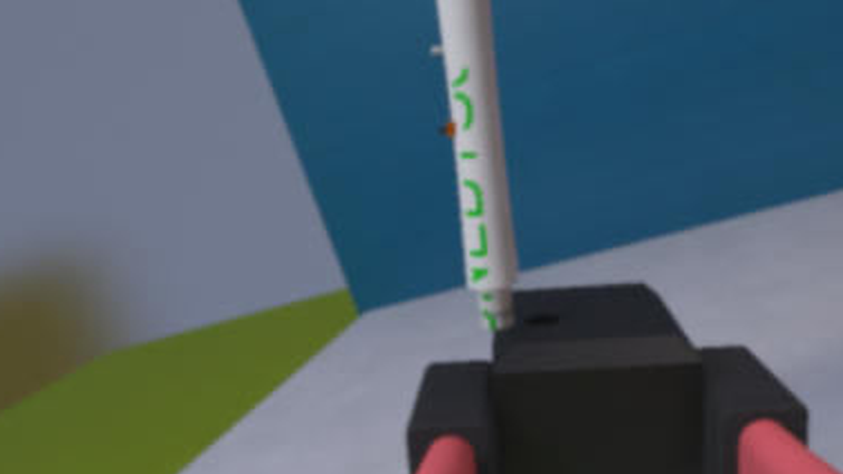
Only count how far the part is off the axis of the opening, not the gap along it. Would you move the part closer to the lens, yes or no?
No

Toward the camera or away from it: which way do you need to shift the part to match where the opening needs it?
Away

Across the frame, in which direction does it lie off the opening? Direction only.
left

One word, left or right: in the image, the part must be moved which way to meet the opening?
right

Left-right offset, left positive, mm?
5.2 mm

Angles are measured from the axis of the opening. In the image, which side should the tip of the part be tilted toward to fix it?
Left

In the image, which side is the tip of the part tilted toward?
Right

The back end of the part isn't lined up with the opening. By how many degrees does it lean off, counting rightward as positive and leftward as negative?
-2°
